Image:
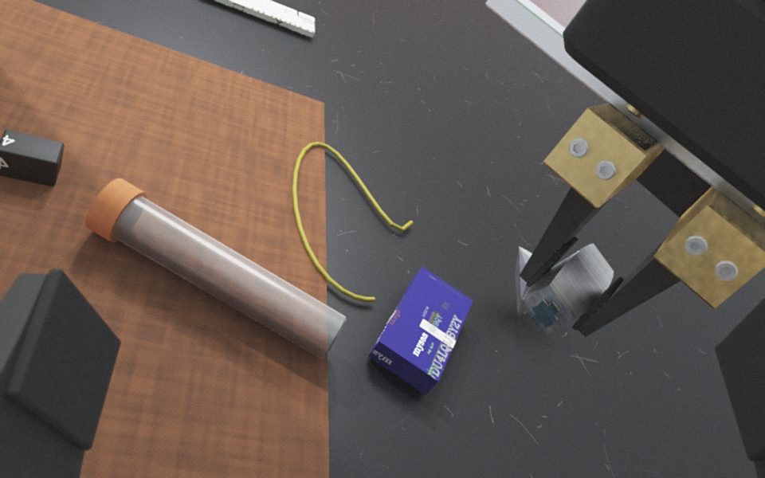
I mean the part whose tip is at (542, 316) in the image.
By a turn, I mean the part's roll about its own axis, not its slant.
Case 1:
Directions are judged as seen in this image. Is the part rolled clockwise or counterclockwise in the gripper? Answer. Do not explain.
Clockwise
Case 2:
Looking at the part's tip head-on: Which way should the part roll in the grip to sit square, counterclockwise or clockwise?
Counterclockwise
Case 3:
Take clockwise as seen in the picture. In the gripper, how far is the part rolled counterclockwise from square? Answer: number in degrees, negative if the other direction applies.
-13
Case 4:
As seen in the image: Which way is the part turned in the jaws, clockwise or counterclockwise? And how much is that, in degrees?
13 degrees clockwise
